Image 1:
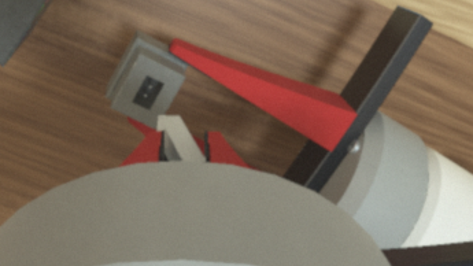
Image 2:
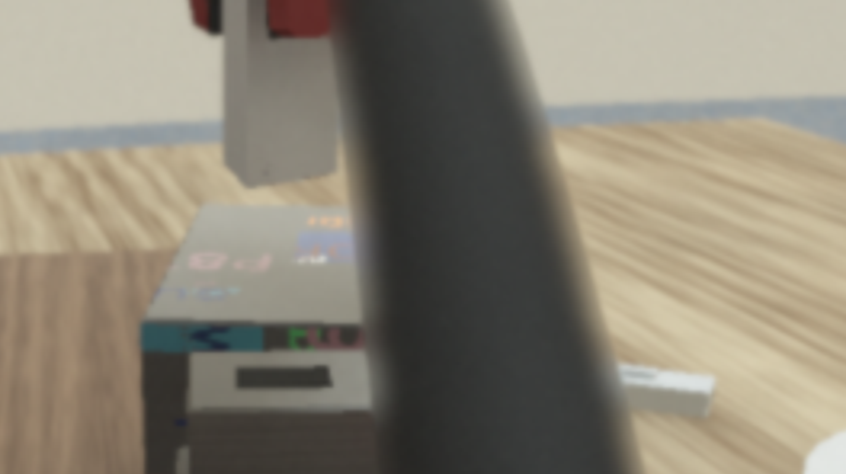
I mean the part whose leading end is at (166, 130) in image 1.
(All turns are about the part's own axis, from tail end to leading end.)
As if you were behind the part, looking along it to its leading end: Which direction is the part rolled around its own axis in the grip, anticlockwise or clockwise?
clockwise
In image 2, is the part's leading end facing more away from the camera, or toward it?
away
